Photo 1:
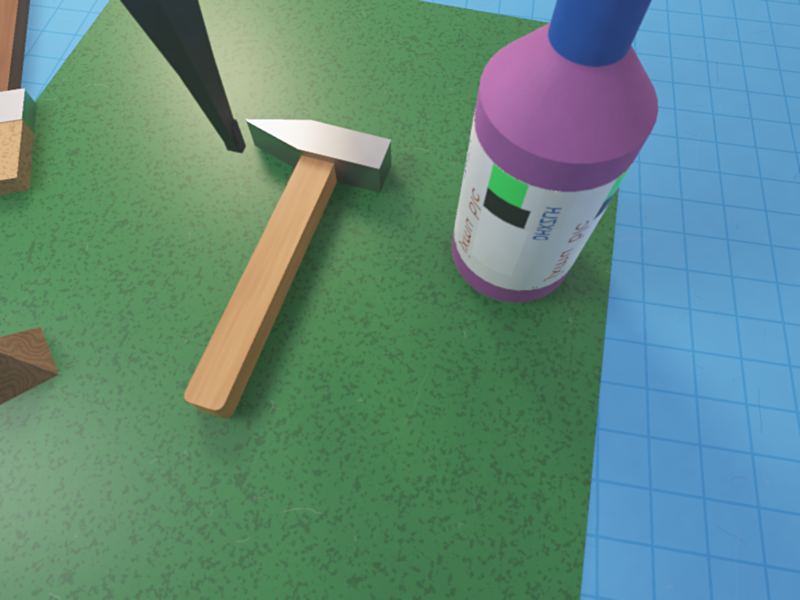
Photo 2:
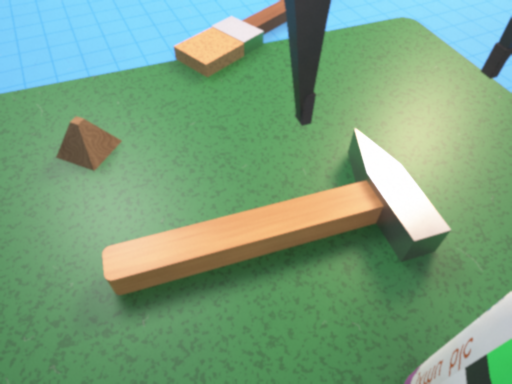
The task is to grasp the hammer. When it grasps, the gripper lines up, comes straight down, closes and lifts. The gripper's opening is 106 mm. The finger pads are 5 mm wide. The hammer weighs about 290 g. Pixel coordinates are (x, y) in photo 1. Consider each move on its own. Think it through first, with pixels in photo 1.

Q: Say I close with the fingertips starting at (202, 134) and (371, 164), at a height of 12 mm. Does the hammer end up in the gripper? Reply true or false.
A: Way in: a finger hits the hammer at (380, 150).
Answer: false

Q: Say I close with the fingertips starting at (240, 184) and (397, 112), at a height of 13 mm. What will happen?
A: Way in: clear.
The fingers overlap it by 9 mm from their tips.
Width at the pads: 32 mm
Once gripped, the pads press on it about 20° from head-on.
Weight: about 290 g
Center of mass: (324, 164), 11 mm horizontally from the middle of where it's gripped
The pads can hold that.
Answer: It's held firmly, and lifts cleanly.

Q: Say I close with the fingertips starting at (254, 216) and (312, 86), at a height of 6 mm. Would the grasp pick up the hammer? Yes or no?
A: Way in: clear.
The fingers overlap it by 17 mm from their tips.
Width at the pads: 14 mm
Once gripped, the pads press on it about 15° from head-on.
Weight: about 290 g
Center of mass: (324, 164), 31 mm horizontally from the middle of where it's gripped
The pads can hold that.
Answer: Yes

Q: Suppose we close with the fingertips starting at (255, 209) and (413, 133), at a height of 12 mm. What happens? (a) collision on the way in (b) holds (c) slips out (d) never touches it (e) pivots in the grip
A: Way in: clear.
The fingers overlap it by 10 mm from their tips.
Width at the pads: 45 mm
Once gripped, the pads press on it about 20° from head-on.
Weight: about 290 g
Center of mass: (324, 164), 10 mm horizontally from the middle of where it's gripped
The pads can hold that.
Answer: b

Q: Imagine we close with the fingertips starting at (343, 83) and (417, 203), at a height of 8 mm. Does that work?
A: Way in: clear.
The fingers overlap it by 14 mm from their tips.
They only catch its edge, so the first finger pushes it aside.
Answer: No

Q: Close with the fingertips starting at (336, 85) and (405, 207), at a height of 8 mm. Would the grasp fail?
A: Way in: clear.
The fingers overlap it by 15 mm from their tips.
They meet a corner or a slope.
That's too steep for friction to hold.
Answer: Yes.
